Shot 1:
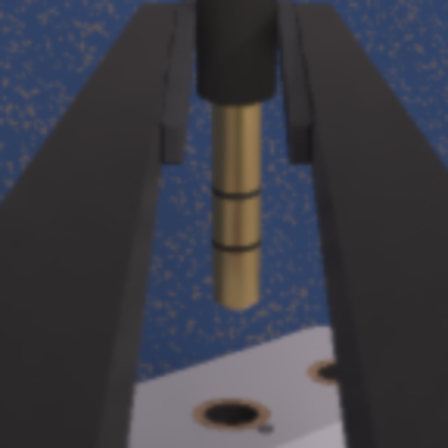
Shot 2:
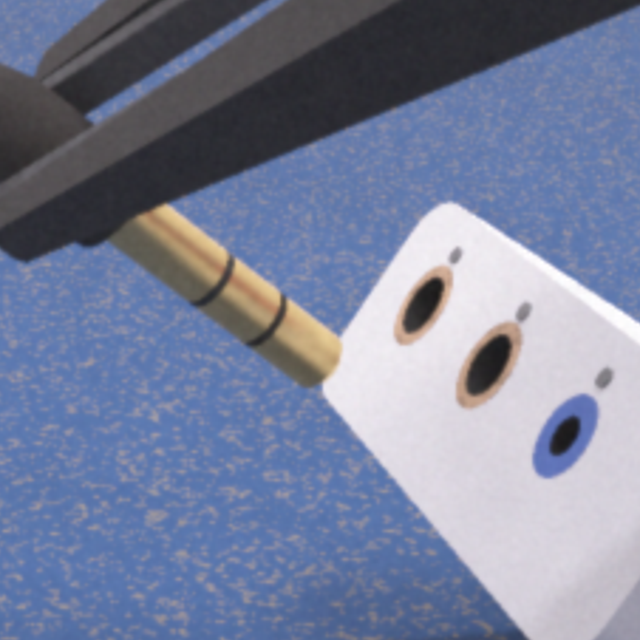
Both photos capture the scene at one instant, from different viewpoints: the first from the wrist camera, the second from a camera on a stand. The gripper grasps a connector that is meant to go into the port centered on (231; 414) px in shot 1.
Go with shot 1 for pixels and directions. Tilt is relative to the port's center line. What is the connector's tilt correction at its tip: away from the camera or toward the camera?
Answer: The tip needs 9° toward the camera.
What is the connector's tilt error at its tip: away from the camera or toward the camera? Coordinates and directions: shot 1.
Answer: The tip is off by 9° away from the camera.
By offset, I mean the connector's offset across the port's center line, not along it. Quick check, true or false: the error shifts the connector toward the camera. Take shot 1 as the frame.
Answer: False
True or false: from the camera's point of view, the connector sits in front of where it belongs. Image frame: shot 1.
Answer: False
